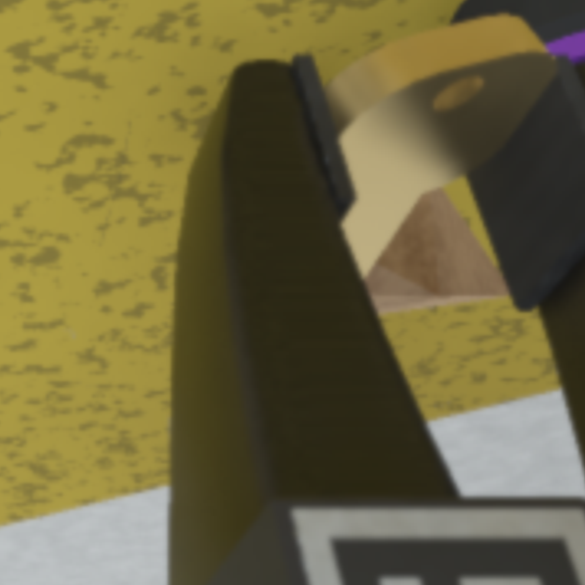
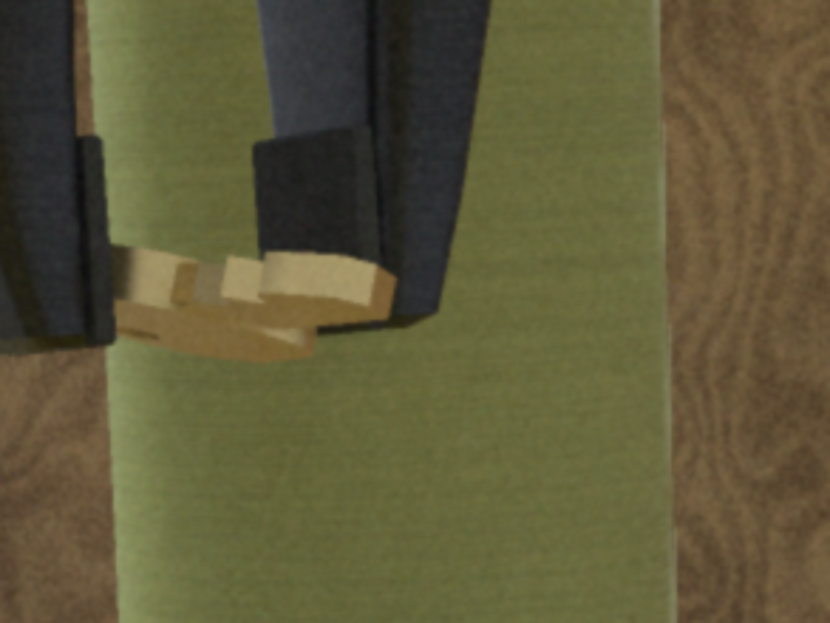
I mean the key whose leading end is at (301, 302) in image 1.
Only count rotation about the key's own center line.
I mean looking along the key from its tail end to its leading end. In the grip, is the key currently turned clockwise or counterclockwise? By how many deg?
16° counterclockwise

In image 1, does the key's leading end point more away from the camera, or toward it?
Away

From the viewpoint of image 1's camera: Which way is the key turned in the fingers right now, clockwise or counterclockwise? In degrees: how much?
16° counterclockwise
